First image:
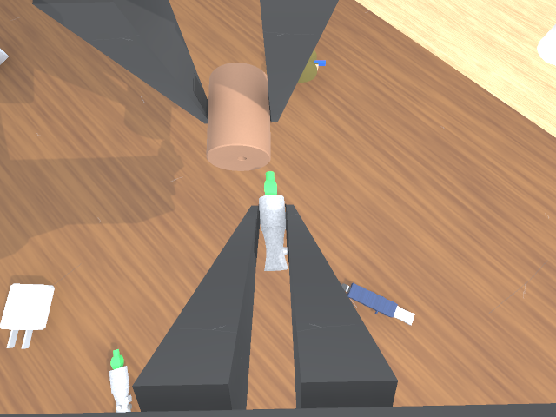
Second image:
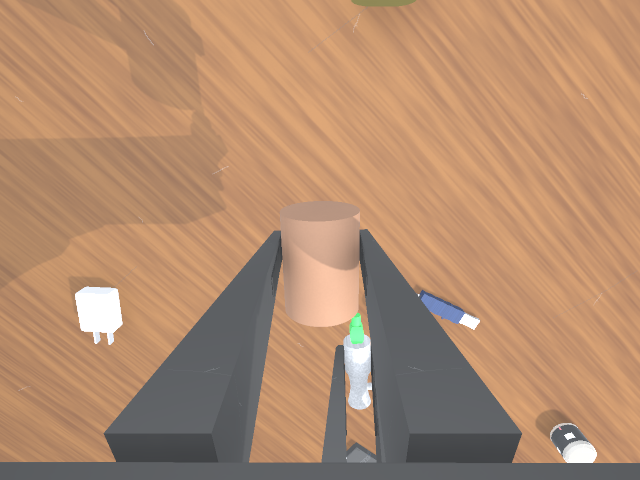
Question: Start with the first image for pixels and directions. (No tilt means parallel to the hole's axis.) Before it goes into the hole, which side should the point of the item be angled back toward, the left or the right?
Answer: It should be angled back toward the right.
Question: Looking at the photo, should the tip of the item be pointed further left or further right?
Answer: It should be pointed further right.
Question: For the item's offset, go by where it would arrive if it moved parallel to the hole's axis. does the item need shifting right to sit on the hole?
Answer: no
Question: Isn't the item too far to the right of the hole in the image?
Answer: Yes
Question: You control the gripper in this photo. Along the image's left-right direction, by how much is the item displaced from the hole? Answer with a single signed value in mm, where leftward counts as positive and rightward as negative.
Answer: -14.9 mm
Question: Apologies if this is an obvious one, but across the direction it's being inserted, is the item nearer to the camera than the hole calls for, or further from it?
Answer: further
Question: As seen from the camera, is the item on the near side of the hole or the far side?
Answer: far
